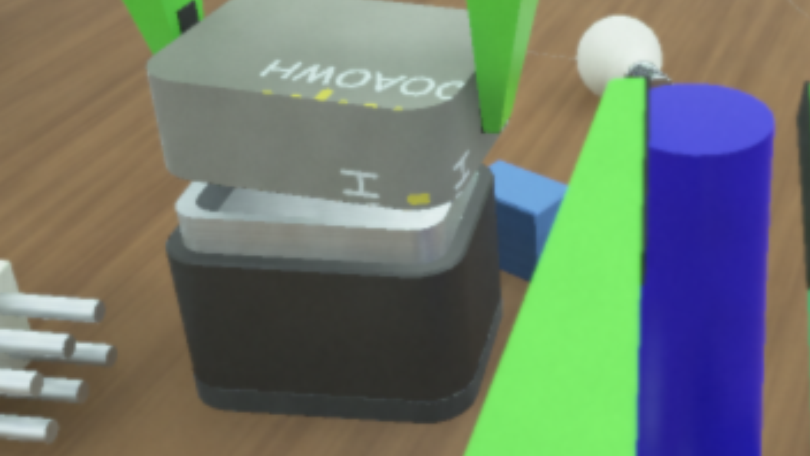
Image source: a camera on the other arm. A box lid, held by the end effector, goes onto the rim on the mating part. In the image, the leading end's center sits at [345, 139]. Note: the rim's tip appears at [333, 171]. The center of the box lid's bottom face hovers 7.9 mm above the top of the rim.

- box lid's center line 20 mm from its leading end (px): [335, 49]
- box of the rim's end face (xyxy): [164, 120, 481, 231]
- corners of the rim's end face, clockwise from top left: [243, 120], [481, 132], [438, 231], [164, 216]
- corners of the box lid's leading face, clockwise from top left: [147, 175], [262, 74], [520, 106], [446, 217]
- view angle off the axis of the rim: 61°
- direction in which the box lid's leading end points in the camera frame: [-0.04, 0.86, 0.51]
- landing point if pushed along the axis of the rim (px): [350, 172]
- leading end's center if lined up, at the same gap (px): [328, 138]

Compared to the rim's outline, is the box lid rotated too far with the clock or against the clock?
with

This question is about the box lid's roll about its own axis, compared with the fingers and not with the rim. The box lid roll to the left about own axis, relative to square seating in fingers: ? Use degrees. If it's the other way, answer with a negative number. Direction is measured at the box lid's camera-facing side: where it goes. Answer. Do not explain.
0

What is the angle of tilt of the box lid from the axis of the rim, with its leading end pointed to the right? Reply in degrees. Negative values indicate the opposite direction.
-1

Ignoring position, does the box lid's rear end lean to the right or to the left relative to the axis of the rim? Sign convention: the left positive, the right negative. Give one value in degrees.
-1

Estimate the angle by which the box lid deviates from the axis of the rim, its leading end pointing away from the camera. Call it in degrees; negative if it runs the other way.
0

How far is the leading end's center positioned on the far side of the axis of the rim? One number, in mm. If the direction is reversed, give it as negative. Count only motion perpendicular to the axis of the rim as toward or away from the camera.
-1.2

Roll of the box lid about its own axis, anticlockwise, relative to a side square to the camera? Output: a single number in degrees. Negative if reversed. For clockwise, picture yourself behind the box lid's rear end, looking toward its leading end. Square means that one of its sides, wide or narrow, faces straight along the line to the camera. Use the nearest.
-27

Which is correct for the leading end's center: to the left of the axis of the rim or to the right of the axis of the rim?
right

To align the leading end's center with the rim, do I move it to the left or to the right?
left
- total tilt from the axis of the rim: 1°
